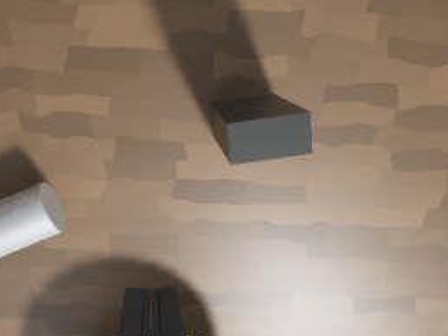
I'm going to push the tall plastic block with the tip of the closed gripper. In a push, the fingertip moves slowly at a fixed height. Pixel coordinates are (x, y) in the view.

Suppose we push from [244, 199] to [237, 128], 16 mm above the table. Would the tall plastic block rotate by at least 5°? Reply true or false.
true
